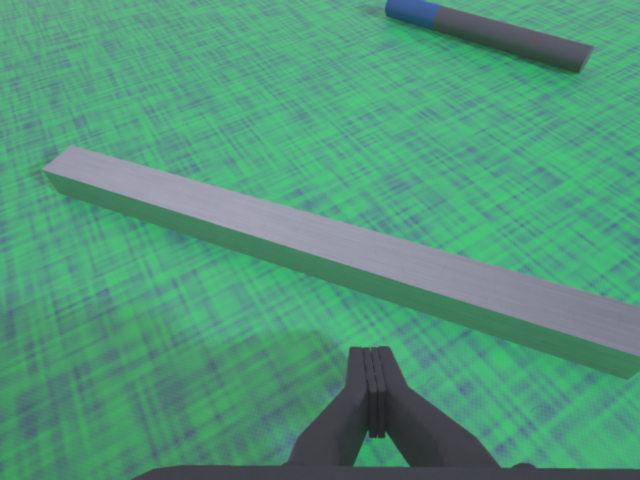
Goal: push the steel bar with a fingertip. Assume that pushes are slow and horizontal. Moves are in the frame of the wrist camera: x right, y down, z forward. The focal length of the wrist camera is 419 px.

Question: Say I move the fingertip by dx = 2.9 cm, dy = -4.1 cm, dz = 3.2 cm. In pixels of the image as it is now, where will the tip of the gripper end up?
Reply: (433, 238)

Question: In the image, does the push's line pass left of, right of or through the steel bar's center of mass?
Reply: Right of it

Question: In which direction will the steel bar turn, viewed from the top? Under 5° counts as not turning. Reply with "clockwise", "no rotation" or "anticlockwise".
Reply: anticlockwise

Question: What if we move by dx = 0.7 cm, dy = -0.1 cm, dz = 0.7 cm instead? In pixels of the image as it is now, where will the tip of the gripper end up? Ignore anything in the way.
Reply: (388, 357)
